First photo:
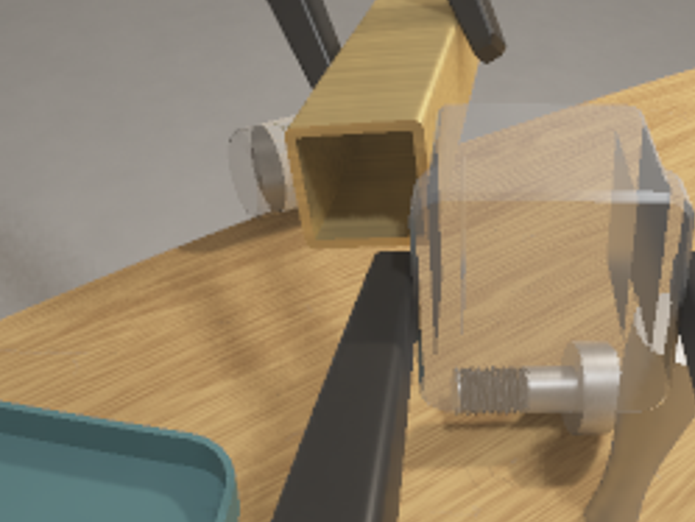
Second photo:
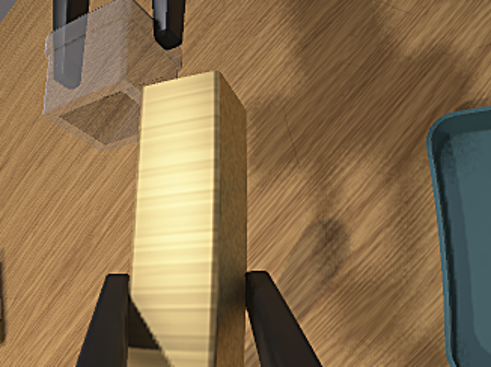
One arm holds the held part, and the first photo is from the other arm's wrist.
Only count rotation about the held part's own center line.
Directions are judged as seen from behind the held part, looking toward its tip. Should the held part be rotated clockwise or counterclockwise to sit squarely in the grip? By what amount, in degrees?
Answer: 27 degrees clockwise
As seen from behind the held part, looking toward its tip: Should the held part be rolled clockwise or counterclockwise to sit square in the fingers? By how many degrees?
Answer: 27 degrees clockwise
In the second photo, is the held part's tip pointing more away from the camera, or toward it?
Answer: away
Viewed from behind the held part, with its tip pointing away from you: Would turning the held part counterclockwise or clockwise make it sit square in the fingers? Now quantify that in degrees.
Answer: 27 degrees clockwise
